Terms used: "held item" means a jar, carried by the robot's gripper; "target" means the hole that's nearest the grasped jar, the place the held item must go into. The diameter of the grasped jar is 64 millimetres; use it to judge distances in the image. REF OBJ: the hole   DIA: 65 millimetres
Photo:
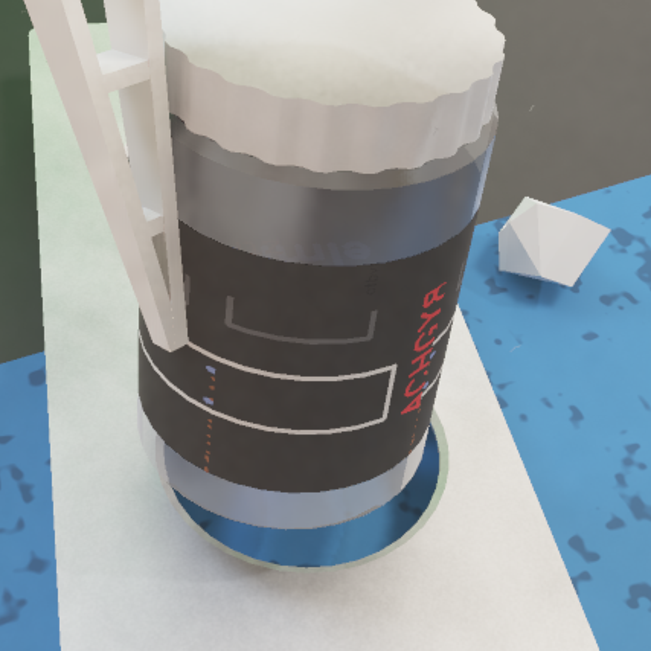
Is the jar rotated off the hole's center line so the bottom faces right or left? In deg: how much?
1.5° left

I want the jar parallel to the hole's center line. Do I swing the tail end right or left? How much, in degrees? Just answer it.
1.5° left

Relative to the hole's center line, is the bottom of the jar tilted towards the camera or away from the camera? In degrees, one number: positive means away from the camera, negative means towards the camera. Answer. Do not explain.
-6.6

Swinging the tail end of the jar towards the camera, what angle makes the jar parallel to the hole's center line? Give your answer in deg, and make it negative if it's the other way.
6.6

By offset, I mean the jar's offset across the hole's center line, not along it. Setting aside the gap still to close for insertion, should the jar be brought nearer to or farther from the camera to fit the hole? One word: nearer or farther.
farther

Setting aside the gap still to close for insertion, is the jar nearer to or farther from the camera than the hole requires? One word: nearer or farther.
nearer
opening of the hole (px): (302, 444)
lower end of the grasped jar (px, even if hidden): (281, 423)
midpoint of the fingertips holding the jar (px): (301, 273)
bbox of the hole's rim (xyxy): [163, 342, 439, 564]
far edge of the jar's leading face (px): (290, 337)
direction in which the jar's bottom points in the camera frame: [-0.10, 0.79, 0.60]
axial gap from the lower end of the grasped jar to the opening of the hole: 14 mm
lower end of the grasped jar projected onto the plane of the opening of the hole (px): (278, 460)
